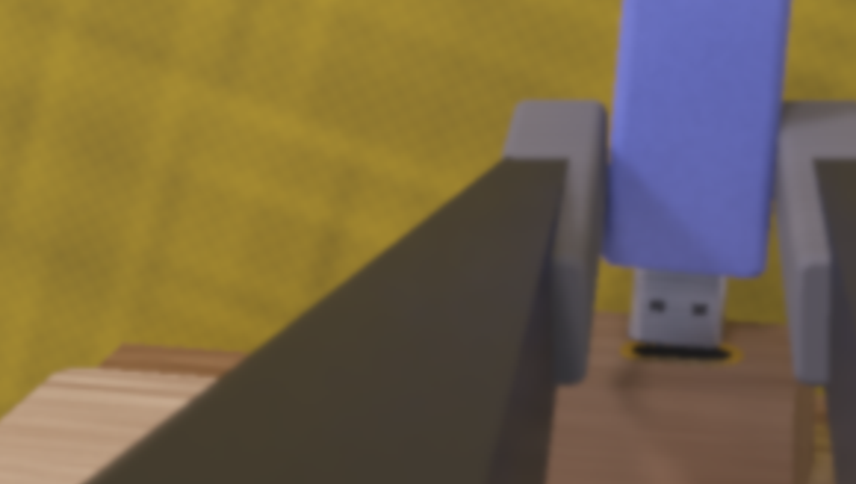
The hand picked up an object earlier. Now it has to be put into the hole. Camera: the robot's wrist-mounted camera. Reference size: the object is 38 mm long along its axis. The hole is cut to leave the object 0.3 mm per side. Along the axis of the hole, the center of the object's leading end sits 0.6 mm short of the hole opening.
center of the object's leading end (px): (675, 341)
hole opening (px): (681, 352)
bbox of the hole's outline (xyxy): [630, 343, 732, 362]
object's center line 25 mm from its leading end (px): (701, 55)
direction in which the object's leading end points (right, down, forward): [-0.09, 0.99, 0.08]
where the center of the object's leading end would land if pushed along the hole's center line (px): (675, 348)
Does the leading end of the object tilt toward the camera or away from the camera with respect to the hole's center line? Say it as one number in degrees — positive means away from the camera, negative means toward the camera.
-8
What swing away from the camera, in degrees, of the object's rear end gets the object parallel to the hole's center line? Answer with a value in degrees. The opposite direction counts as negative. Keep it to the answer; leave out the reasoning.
-8
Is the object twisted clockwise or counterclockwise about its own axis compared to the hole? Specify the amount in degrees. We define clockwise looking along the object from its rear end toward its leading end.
counterclockwise, 10°
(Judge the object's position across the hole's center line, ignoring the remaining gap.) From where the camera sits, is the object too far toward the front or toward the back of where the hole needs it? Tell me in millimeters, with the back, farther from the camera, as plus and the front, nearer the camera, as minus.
+1.0 mm
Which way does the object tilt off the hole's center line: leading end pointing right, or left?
left
